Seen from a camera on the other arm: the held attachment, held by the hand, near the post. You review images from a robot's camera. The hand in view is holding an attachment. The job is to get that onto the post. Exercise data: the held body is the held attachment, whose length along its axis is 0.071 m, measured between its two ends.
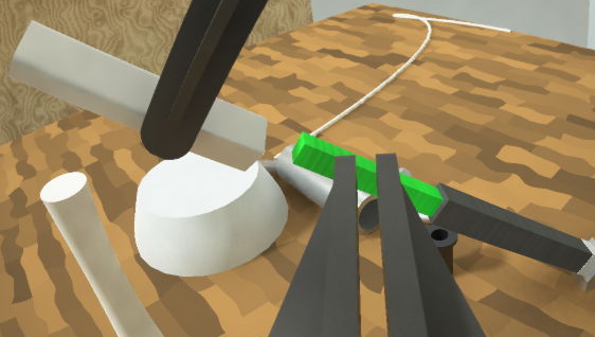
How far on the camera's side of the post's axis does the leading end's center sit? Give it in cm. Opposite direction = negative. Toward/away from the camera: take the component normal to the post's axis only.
-0.18
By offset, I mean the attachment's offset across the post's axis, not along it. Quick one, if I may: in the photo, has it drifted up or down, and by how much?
Down, 4.1 mm
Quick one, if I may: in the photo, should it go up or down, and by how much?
Up, 4.1 mm
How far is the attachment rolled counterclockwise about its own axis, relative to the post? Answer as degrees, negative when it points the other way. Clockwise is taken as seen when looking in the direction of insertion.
-26.0
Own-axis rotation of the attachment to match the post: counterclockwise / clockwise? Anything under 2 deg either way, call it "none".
counterclockwise
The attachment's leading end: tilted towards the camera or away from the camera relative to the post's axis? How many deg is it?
away, 9.6 deg
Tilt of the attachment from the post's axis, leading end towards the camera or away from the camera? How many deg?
away, 9.6 deg
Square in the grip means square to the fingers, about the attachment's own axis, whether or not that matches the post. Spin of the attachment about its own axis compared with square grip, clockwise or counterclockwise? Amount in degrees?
clockwise, 25.8 deg
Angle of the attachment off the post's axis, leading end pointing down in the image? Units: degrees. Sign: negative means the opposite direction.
-1.6
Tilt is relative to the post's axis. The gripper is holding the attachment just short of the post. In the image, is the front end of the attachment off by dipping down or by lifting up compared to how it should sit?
up
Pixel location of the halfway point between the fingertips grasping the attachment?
(166,132)
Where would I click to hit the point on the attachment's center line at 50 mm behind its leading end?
(92,79)
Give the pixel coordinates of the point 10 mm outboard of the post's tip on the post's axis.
(266,134)
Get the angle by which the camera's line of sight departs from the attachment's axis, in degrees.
69.1 deg
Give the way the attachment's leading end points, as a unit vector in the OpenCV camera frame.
[0.78, 0.37, 0.51]
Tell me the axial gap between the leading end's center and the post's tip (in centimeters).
1.13 cm
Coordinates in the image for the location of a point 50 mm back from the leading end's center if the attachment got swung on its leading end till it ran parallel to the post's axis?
(96,74)
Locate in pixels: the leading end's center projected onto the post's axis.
(262,132)
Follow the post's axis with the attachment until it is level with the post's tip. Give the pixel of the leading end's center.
(291,159)
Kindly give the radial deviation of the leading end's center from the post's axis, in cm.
0.45 cm
